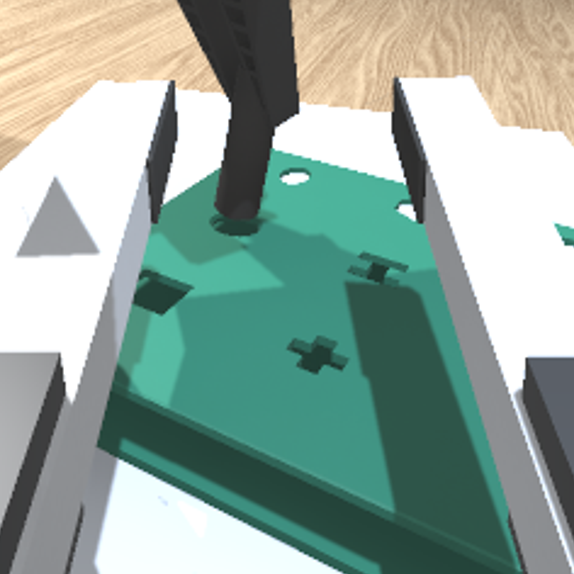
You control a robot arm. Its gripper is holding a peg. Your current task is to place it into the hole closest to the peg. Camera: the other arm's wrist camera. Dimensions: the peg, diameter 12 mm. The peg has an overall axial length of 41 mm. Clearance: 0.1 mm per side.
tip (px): (236, 207)
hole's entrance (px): (236, 223)
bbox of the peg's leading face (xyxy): [214, 194, 259, 220]
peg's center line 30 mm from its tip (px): (255, 105)
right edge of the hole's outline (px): (259, 225)
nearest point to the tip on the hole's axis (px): (237, 209)
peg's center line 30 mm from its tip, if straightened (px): (245, 98)
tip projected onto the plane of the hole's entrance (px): (235, 220)
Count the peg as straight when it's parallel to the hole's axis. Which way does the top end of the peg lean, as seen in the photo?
Right
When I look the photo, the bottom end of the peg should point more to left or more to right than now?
right
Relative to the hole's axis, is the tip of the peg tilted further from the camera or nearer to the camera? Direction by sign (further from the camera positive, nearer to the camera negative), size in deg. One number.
7.4
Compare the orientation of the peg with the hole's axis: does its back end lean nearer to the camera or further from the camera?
nearer
